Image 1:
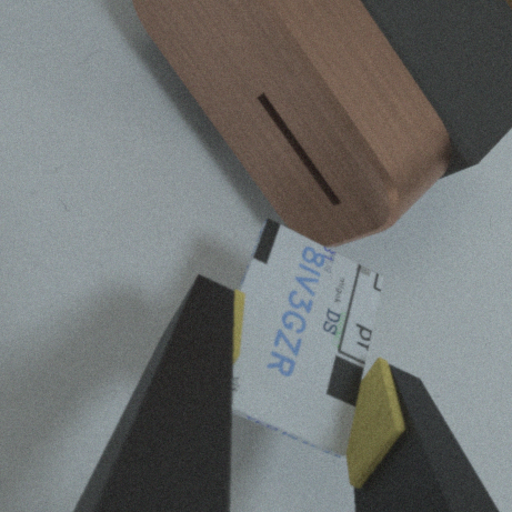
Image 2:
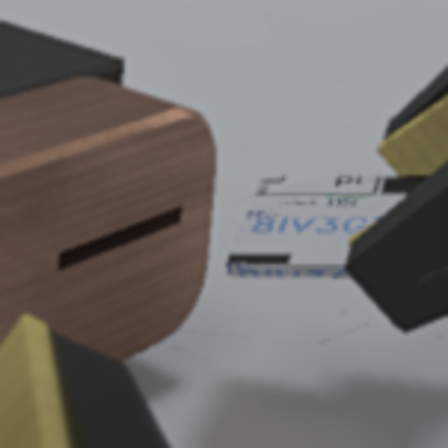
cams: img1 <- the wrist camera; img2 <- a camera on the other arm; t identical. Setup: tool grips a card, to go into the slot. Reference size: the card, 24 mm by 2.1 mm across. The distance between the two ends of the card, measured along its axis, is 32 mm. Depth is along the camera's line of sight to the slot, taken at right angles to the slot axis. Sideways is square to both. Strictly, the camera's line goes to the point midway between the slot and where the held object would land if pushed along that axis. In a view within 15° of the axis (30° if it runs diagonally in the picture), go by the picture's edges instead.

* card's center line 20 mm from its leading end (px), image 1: [294, 353]
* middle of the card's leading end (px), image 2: [245, 224]
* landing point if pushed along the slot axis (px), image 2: [202, 208]
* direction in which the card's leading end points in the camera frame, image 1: [0.24, -0.75, 0.62]
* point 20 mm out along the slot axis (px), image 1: [221, 210]
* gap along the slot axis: 8 mm

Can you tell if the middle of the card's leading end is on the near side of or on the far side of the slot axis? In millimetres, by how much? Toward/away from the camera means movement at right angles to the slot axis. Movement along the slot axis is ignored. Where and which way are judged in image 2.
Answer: far side, 15 mm

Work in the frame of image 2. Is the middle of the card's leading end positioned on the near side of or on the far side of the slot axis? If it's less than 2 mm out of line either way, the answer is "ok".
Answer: far side
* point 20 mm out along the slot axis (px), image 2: [241, 284]
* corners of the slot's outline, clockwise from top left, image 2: [58, 252], [182, 205], [180, 222], [57, 271]
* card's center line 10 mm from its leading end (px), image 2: [317, 224]
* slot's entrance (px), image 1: [299, 150]
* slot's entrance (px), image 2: [122, 237]
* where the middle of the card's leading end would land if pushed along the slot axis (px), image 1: [350, 225]
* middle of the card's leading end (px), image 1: [324, 249]

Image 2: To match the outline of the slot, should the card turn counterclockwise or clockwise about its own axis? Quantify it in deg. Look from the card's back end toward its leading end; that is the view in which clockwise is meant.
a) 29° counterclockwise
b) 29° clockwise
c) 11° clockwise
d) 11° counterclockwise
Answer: c

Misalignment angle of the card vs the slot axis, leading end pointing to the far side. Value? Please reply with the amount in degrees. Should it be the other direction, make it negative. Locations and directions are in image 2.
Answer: -17

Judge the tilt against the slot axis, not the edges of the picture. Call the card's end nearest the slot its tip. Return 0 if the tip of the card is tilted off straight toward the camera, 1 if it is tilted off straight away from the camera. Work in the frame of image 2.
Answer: 0

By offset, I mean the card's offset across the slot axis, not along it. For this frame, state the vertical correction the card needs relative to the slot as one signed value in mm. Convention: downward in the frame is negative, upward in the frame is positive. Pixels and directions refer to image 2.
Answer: -8 mm

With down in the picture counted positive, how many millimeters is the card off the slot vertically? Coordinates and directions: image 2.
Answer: -8 mm

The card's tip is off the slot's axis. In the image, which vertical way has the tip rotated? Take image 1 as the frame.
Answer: Up

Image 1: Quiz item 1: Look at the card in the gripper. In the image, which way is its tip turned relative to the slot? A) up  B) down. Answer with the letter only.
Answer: A

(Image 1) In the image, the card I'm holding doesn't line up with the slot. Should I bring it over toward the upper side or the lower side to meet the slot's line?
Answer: upper

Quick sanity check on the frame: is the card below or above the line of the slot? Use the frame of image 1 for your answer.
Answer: Below
